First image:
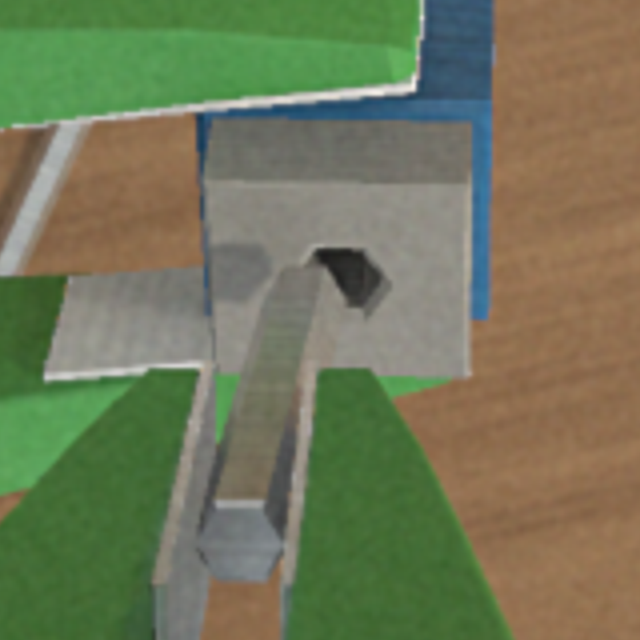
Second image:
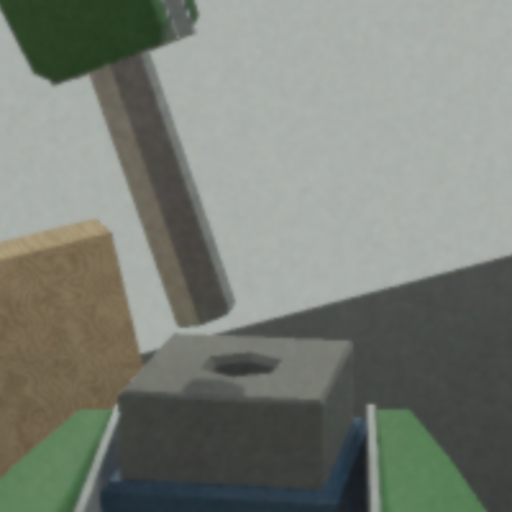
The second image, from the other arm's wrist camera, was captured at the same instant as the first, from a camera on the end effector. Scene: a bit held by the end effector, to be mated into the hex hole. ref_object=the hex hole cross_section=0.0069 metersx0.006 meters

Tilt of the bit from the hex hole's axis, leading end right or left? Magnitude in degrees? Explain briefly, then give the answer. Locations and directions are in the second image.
Leading end at [207, 317]
20 mm back along its center line: [140, 122]
If it were straight, that would be at [205, 112]
The difference has a component of 66.1 px left
At about 10.6 px/mm, that's 66.1 / 10.6 = 6.2 mm
Its tail end leans asin(6.2 / 20) = 18° that way, so its leading end points right
Final answer: Right, 18°
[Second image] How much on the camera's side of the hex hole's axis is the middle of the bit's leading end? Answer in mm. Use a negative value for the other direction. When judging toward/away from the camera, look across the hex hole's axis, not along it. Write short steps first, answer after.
The second image: leading end at [207, 317], hex hole at [241, 364]
The first image: leading end at [305, 298], hex hole at [338, 284]
Let g be the gap along the axis, d the offset away from the second image's camera, and s the offset to the right in the second image
s ≈ -3.3 mm
In the second image it looks 4.5 mm out along the axis: 0.96 g + 0.29 d = 4.5
In the first image it looks -2.4 mm across the axis (right is positive): 0.95 d + 0.3 s = -2.4
Solving: g = 5.1 mm, d = -1.5 mm
Final answer: 1.5
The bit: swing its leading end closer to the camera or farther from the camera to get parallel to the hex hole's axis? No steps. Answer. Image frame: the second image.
Farther
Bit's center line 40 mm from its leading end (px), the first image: [241, 537]
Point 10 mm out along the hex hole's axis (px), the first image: [330, 370]
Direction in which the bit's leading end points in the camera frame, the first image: [0.04, -0.24, 0.97]
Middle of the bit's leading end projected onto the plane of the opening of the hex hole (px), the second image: [208, 369]
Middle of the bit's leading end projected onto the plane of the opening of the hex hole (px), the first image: [310, 255]
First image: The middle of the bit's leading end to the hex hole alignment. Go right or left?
Right
